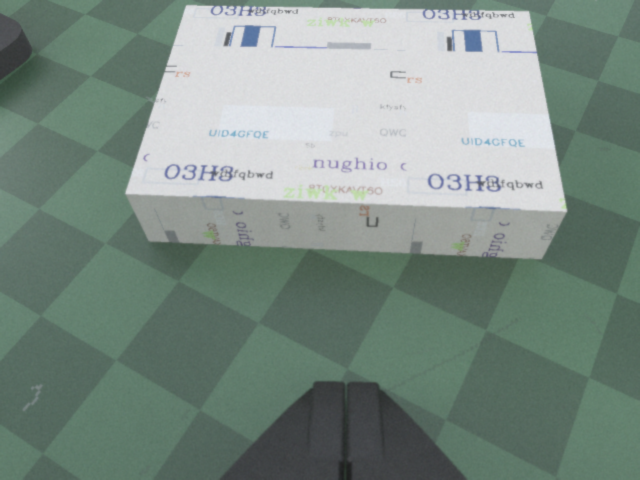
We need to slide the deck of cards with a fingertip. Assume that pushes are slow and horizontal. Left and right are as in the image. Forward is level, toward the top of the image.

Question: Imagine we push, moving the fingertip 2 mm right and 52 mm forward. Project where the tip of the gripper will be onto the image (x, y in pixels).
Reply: (346, 196)

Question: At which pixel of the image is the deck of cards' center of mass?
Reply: (347, 120)

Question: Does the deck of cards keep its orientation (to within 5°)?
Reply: Yes
